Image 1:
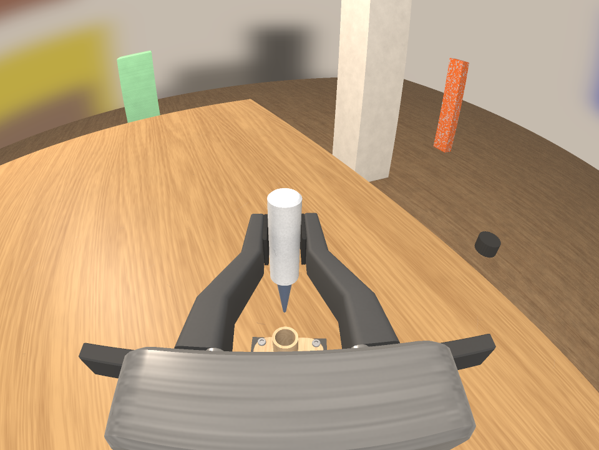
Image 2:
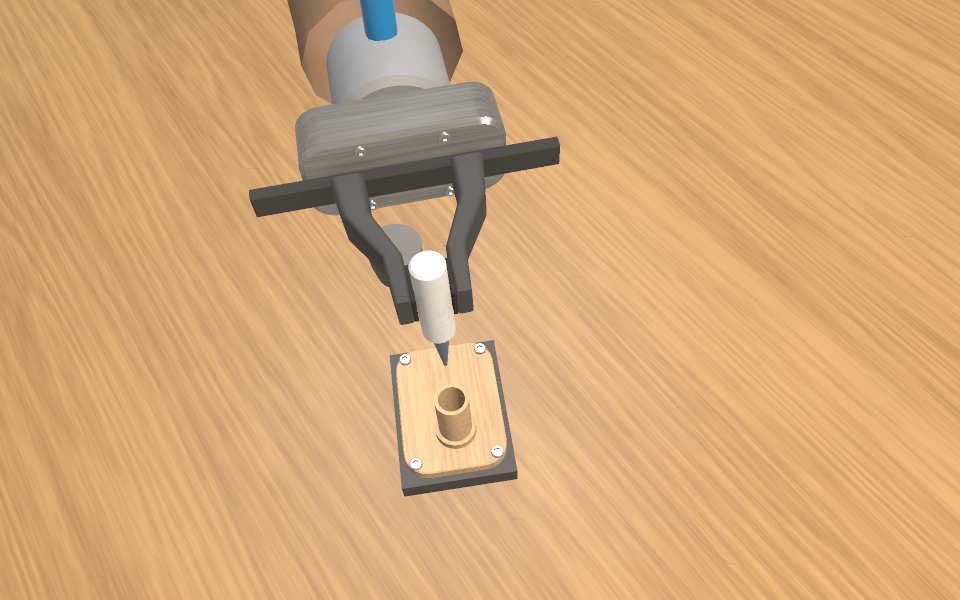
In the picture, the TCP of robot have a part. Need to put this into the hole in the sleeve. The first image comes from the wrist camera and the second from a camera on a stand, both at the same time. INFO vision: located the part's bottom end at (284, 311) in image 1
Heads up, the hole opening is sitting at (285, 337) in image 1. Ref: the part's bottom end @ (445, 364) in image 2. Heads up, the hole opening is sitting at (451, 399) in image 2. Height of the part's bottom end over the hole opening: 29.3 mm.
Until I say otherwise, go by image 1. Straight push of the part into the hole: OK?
Not yet. Shift the part 1.5 mm further from the camera. Then guide it straight in.
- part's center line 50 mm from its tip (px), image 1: (284, 239)
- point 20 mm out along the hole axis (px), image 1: (284, 318)
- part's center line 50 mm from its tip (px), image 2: (433, 297)
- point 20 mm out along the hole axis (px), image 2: (448, 377)
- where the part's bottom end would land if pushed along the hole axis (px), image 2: (450, 396)
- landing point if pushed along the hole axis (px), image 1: (285, 339)
